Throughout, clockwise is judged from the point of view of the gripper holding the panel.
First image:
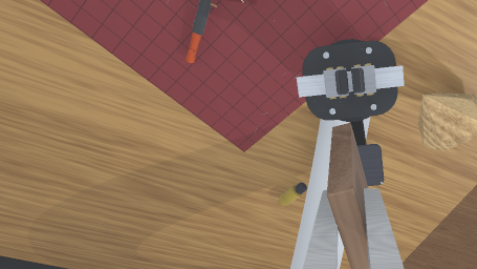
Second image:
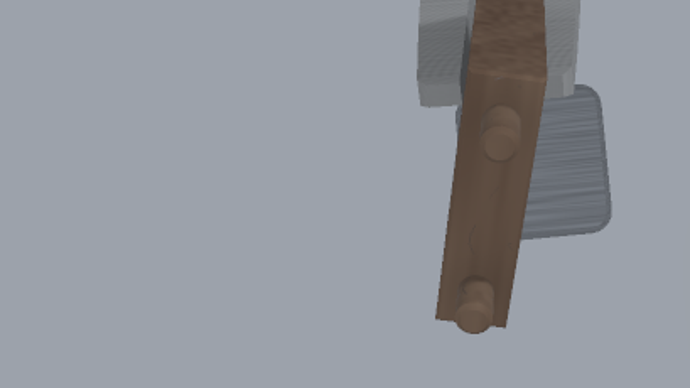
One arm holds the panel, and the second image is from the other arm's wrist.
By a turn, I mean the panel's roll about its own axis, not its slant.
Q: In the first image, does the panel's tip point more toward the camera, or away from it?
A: away
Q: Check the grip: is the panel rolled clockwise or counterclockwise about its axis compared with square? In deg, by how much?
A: 13 deg counterclockwise
